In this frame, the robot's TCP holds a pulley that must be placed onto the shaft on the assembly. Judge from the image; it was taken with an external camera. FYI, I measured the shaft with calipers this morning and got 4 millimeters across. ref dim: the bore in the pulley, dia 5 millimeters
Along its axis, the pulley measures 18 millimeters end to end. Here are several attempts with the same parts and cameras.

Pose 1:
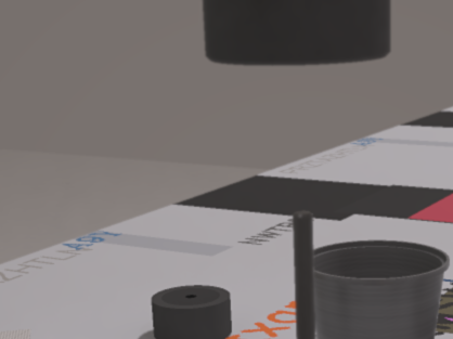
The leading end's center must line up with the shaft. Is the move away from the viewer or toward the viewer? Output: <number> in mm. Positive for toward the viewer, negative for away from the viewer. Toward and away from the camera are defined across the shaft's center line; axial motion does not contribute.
0.0
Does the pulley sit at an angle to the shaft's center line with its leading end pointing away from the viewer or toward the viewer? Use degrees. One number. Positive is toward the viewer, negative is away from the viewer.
0.0

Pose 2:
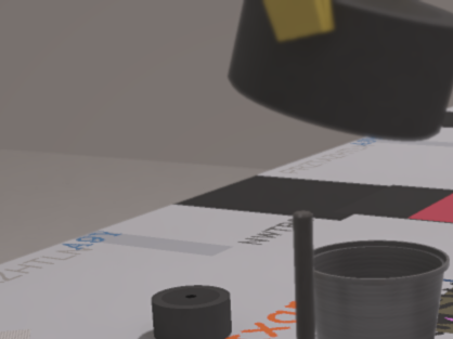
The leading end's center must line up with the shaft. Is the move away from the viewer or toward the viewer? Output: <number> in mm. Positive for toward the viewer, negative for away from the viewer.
-34.0
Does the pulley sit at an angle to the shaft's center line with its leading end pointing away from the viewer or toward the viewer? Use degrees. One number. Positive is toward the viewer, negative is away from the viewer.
-5.0

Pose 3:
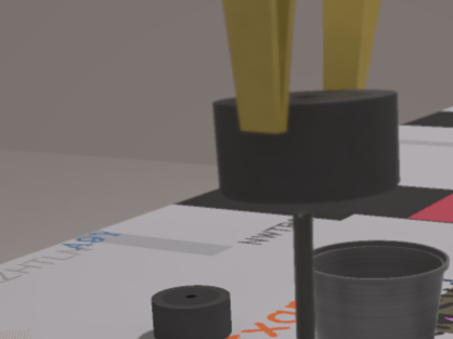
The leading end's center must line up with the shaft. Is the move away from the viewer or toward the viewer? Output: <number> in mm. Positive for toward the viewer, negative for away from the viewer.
-3.2
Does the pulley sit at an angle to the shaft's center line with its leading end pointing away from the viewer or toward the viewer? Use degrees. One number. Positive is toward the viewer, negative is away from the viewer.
2.9

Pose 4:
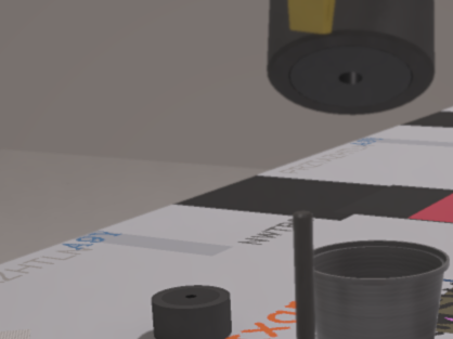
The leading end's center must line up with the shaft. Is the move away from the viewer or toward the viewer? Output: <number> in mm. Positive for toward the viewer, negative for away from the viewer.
19.0
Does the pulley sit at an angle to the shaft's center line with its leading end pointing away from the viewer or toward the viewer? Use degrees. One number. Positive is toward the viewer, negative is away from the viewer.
34.7

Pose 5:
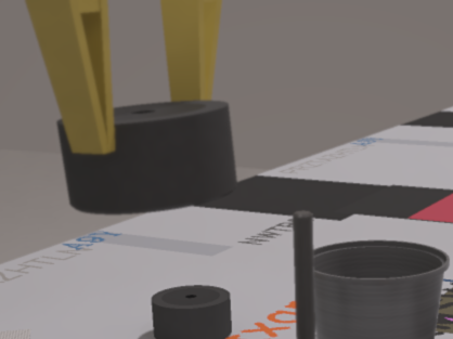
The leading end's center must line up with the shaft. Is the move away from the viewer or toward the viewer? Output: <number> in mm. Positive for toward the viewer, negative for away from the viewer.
15.2
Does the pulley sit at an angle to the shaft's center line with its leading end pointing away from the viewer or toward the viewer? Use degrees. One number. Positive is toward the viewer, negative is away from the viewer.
1.2

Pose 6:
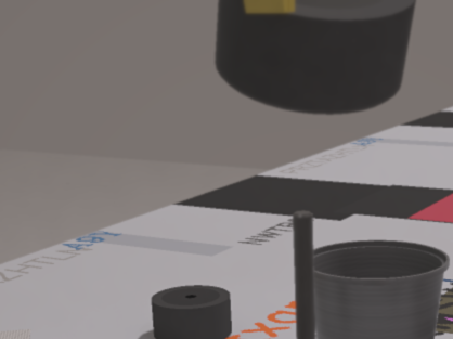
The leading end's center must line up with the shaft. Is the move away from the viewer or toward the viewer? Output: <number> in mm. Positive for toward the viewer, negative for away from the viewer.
-3.7
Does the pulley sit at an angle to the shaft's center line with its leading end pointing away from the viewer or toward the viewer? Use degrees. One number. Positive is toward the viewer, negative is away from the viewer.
-19.3

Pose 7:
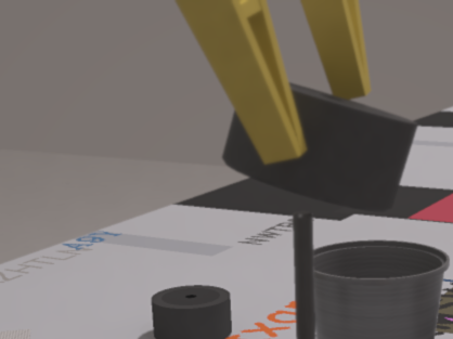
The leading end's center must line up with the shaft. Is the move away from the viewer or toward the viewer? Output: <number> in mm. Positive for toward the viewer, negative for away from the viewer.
0.7
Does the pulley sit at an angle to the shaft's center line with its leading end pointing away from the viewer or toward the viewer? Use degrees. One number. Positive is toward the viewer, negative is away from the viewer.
4.0

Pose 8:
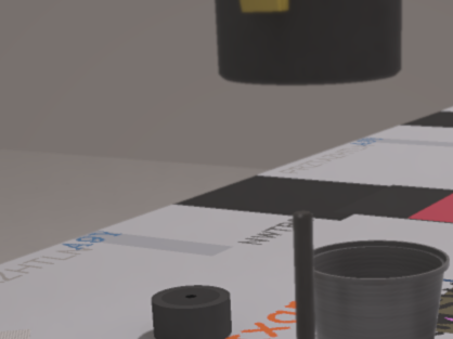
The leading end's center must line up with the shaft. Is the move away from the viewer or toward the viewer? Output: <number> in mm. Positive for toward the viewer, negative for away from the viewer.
1.6
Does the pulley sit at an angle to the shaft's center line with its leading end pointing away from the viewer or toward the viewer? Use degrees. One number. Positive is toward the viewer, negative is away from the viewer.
-0.5
